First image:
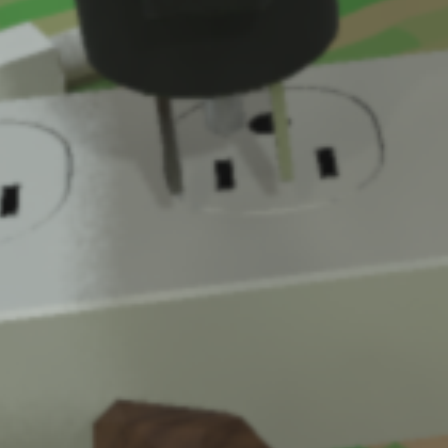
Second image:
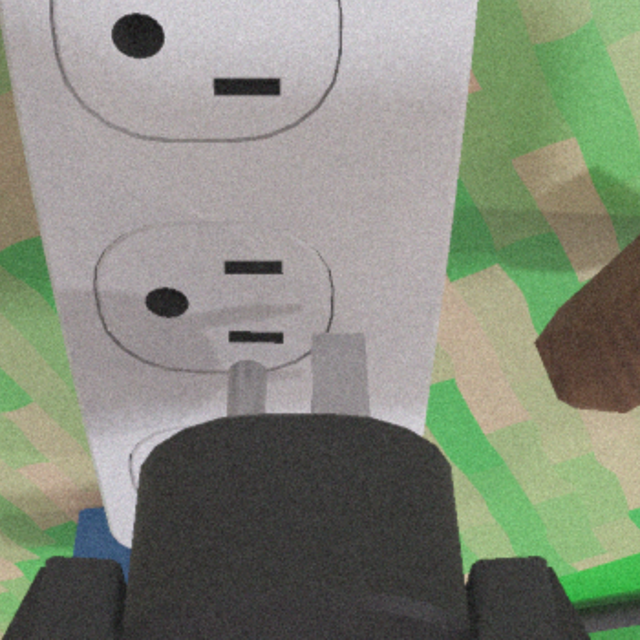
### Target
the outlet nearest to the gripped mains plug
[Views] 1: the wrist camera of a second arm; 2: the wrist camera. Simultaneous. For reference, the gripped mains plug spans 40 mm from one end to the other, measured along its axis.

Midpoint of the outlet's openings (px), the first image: (272, 147)
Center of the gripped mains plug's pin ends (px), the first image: (228, 152)
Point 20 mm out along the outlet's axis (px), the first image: (256, 4)
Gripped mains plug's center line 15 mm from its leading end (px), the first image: (213, 40)
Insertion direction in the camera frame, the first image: [0.06, 0.81, 0.58]
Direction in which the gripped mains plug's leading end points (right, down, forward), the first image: [0.06, 0.81, 0.58]
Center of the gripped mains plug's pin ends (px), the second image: (295, 369)
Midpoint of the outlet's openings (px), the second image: (213, 303)
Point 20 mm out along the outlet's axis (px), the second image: (204, 431)
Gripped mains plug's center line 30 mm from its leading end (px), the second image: (296, 582)
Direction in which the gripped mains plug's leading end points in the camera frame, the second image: [0.00, -0.59, 0.81]
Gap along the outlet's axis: 6.1 mm
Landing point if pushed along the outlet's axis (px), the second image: (295, 332)
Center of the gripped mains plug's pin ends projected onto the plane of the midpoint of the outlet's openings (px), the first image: (234, 195)
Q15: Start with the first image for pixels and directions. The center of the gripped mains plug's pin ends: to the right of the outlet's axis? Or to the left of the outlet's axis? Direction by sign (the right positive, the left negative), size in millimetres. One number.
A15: -5.4
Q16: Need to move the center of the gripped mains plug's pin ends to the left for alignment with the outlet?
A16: No
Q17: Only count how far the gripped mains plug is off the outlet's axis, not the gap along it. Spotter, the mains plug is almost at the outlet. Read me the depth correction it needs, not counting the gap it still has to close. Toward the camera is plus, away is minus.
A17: -10.2 mm
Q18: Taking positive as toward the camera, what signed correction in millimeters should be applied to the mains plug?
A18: -10.2 mm
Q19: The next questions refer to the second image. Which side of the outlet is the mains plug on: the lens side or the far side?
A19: the far side
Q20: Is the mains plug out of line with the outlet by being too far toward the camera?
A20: No
